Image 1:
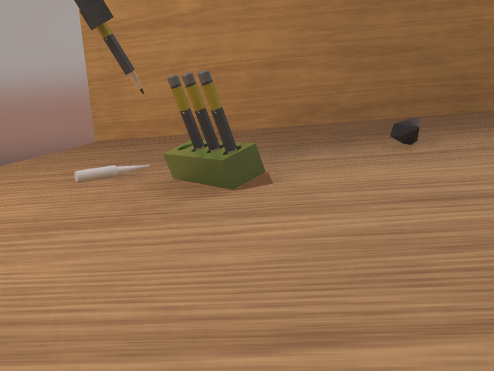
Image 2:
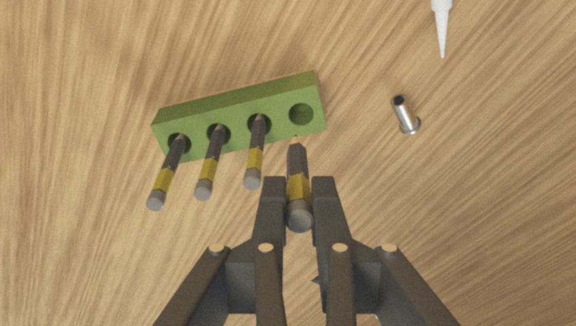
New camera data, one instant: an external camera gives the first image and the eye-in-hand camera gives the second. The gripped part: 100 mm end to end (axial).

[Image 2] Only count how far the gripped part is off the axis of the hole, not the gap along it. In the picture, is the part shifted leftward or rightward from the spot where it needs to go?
It's shifted leftward.

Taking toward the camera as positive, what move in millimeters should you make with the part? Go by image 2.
-20.6 mm

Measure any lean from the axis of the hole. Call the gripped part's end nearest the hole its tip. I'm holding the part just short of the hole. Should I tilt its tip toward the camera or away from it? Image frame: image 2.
Toward the camera.

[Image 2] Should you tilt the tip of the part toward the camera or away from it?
toward
